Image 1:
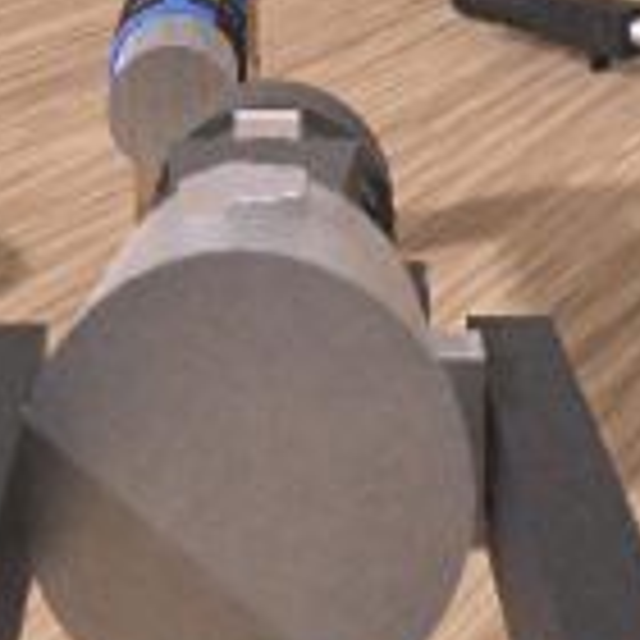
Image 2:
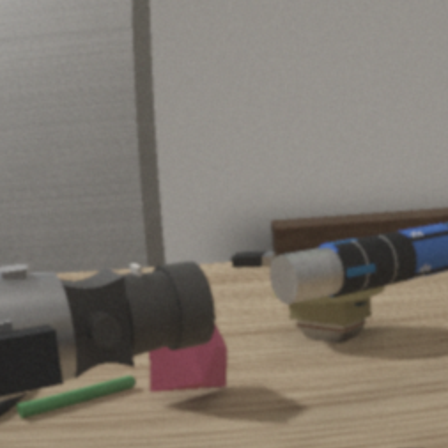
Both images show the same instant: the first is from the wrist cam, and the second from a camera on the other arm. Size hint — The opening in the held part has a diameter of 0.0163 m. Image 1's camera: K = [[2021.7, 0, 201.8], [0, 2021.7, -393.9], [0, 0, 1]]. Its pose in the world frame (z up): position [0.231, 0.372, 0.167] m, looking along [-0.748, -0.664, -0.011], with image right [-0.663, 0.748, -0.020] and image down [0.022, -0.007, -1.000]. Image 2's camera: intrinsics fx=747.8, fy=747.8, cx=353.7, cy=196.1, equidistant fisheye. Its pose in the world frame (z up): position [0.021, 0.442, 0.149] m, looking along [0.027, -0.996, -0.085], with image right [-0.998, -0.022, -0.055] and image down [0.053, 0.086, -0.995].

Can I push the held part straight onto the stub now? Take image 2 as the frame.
Not yet. Swing the held part's rear end 3 degrees toward the camera, pivoting on its leading end. Shift the held part 0.18 cm up in the image and 1.18 cm away from the camera. Then push it straight on.
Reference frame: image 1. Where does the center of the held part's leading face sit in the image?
[275, 195]
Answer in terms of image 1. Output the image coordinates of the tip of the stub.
[172, 110]
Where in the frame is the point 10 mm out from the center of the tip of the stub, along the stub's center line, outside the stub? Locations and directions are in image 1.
[169, 133]
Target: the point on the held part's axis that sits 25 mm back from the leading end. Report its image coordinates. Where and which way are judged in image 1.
[266, 280]
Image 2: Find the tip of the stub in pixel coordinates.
[283, 279]
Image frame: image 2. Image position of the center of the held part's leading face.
[197, 302]
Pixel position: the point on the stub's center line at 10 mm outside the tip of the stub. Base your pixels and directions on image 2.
[257, 284]
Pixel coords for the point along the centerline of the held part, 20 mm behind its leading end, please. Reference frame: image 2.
[131, 314]
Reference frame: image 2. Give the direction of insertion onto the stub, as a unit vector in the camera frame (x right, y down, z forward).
[0.77, -0.10, 0.63]
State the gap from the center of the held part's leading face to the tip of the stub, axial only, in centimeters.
3.73
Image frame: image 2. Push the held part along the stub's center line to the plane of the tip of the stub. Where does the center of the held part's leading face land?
[304, 281]
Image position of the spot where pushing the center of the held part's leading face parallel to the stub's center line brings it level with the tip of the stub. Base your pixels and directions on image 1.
[270, 101]
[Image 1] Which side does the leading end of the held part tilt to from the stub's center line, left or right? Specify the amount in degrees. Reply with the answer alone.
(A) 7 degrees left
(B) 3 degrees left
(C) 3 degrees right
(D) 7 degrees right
C
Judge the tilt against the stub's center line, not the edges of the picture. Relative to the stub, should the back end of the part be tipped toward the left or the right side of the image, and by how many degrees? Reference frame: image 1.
Toward the right side, 3 degrees
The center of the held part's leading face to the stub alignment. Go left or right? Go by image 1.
Left
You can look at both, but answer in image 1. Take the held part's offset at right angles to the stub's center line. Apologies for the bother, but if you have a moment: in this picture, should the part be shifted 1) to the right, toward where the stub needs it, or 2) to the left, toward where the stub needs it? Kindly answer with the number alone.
2
